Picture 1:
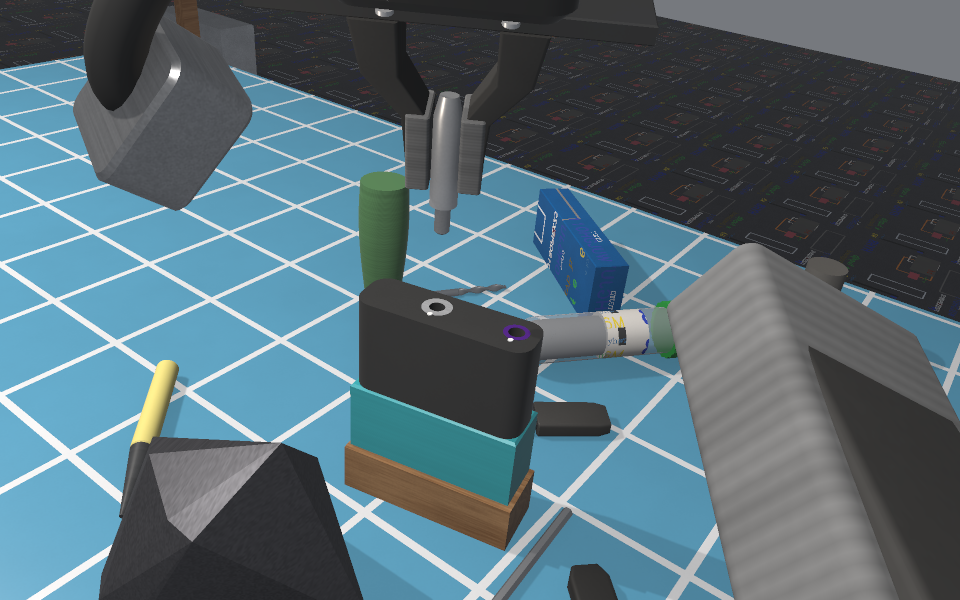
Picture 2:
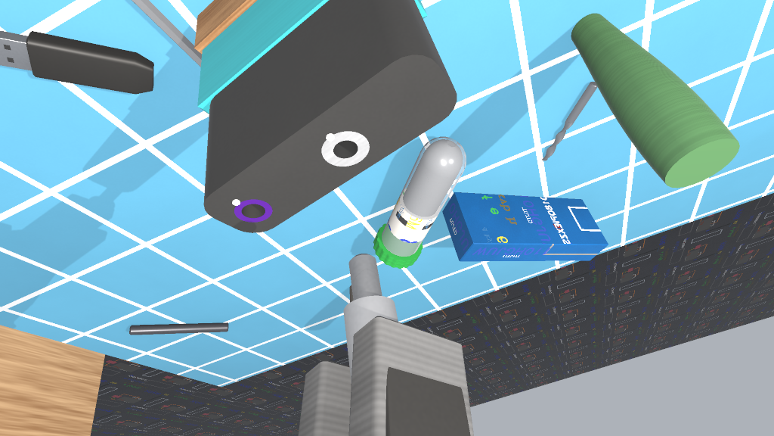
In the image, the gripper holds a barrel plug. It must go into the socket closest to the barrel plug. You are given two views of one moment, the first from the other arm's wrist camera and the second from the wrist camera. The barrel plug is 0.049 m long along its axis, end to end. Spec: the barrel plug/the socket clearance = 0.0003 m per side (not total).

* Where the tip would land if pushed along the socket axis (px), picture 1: (436, 308)
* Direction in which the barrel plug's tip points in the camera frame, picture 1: [-0.08, 0.83, 0.56]
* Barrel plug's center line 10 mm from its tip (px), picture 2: (368, 303)
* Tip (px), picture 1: (441, 232)
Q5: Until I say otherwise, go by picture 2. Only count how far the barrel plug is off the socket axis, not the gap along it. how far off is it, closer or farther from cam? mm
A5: closer, 0.8 mm
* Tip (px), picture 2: (362, 258)
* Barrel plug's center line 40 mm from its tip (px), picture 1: (448, 123)
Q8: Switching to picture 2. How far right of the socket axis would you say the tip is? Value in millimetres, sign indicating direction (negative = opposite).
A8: -1.1
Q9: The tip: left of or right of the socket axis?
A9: Left
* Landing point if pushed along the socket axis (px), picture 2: (340, 147)
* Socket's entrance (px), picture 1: (437, 307)
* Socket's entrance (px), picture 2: (345, 149)
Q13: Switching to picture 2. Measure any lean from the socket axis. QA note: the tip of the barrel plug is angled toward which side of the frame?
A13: Right
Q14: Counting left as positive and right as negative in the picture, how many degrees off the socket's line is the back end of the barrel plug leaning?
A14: 2°
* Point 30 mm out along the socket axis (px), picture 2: (366, 252)
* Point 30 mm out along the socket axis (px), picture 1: (441, 235)
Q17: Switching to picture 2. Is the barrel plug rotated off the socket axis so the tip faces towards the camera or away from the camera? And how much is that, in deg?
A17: Away, 1°
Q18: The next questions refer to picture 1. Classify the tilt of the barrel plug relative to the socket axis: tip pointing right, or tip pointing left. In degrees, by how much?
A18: 0°
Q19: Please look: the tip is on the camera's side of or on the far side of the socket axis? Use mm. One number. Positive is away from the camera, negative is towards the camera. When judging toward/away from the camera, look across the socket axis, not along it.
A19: -1.4
